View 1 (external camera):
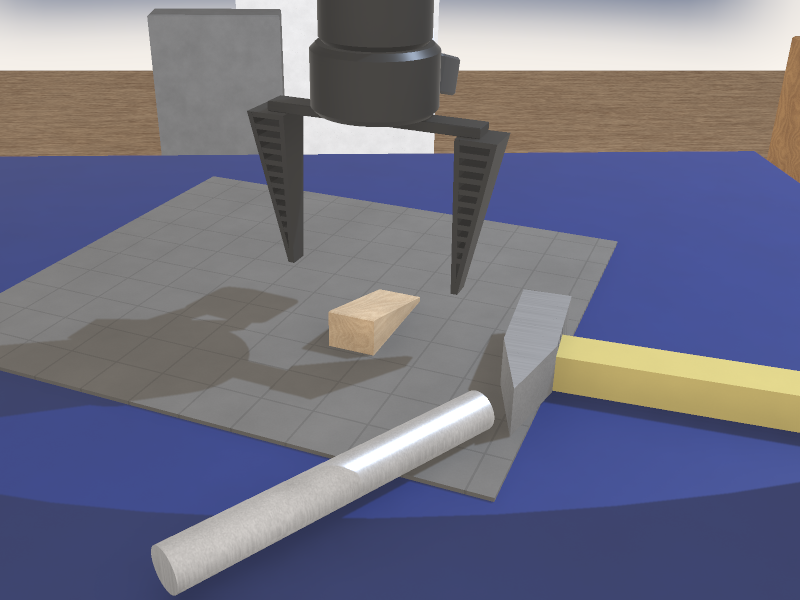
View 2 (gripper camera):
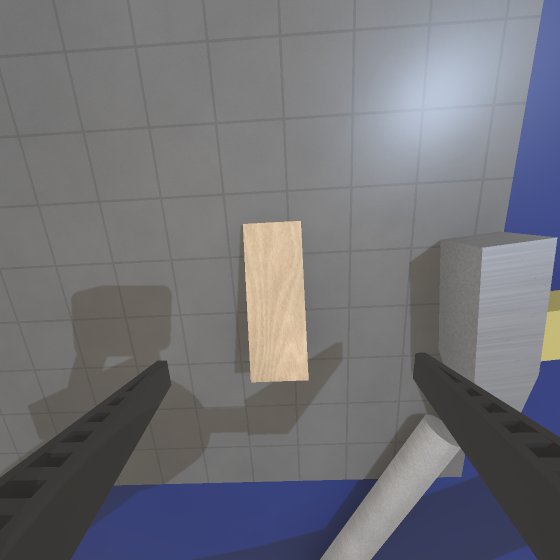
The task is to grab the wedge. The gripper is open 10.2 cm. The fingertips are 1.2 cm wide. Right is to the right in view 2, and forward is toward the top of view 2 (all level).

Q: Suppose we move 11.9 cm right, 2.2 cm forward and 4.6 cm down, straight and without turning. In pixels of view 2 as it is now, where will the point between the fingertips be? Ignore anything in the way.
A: (501, 287)

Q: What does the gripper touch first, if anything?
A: The hammer
